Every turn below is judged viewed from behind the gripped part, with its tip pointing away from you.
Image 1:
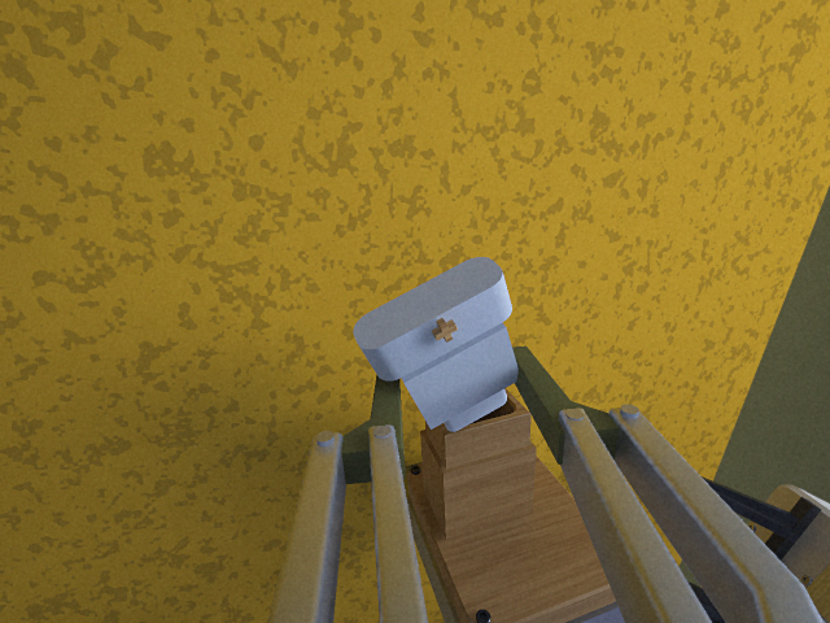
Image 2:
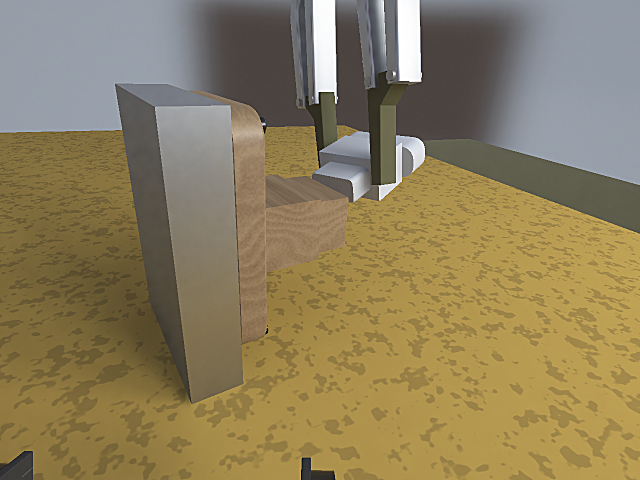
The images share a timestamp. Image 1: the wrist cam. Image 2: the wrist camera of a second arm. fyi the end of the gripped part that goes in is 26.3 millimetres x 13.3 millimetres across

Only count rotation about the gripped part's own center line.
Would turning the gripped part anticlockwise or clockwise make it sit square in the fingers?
Clockwise
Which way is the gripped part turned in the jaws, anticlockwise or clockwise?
Anticlockwise
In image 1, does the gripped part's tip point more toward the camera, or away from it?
Away
